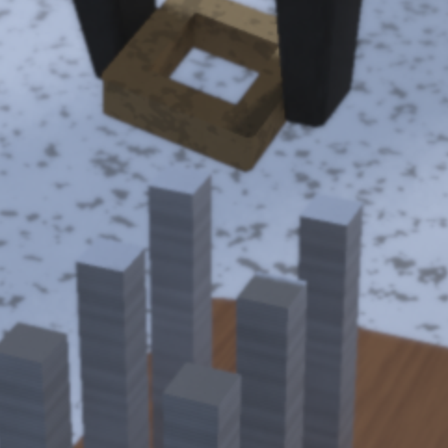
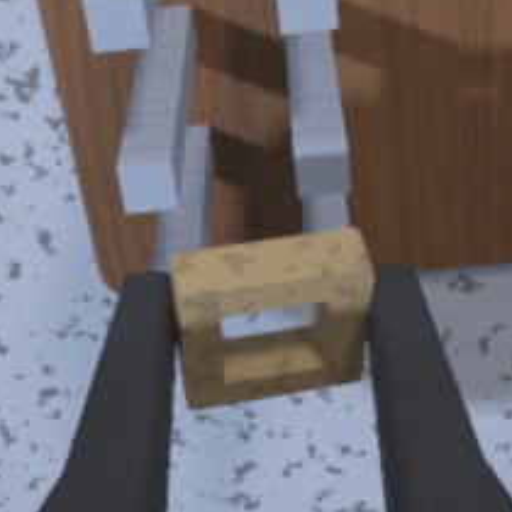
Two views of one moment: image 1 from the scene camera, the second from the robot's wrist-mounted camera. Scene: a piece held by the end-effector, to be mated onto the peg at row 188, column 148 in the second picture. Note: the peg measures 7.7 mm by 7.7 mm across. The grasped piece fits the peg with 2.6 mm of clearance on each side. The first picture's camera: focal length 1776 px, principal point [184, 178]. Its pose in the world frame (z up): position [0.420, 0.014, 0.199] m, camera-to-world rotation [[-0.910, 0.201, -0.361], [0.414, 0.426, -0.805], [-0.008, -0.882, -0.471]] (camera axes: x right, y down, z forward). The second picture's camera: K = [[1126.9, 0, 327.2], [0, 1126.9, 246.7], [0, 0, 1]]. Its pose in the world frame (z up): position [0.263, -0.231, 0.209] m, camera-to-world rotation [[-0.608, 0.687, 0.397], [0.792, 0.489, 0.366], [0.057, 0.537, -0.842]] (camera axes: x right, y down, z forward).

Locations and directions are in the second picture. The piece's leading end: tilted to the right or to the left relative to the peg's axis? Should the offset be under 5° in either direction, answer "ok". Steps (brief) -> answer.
Leading end at [265, 300]
10 mm back along its center line: [282, 364]
If it were straight, that would be at [266, 349]
The difference has a component of 18.2 px to the right
At about 8.55 px/mm, that's 18.2 / 8.55 = 2.1 mm
Its tail end leans asin(2.1 / 10) = 12° that way, so its leading end points to the left
Answer: left
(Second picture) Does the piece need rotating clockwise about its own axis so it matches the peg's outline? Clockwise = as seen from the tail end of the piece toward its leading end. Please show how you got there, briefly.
Across its leading end, its midline runs from [174, 314] to [353, 286]
Matched to the peg, that would run from [175, 319] to [354, 281]
So it's rolled about 5° clockwise
Answer: no
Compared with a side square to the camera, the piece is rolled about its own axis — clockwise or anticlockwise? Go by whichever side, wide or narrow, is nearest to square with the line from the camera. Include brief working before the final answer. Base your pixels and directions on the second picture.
Across its leading end, its midline runs from [174, 314] to [353, 286]
Square to the camera, that would run from [176, 323] to [353, 276]
So it's rolled about 10° clockwise
Answer: clockwise
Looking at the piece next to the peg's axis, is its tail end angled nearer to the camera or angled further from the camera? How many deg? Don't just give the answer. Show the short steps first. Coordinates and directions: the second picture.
Leading end at [265, 300]
10 mm back along its center line: [282, 364]
If it were straight, that would be at [266, 349]
The difference has a component of 16.8 px further from the camera
At about 6.81 px/mm, that's 16.8 / 6.81 = 2.5 mm
Its tail end leans asin(2.5 / 10) = 14° that way, so its leading end points nearer to the camera
Answer: 14° further
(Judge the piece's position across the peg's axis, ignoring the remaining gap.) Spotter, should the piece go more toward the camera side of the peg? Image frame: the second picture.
No
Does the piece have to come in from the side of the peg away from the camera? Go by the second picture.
No
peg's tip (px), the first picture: [110, 254]
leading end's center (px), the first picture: [213, 93]
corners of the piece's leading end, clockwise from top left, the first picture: [180, 17], [323, 72], [248, 176], [98, 114]
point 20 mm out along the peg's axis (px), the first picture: [106, 132]
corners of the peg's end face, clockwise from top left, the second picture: [116, 167], [170, 162], [178, 208], [126, 213]
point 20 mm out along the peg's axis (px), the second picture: [136, 264]
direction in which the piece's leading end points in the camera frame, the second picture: [-0.24, -0.73, 0.64]
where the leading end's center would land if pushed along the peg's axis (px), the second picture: [263, 182]
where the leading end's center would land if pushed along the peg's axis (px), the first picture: [213, 280]
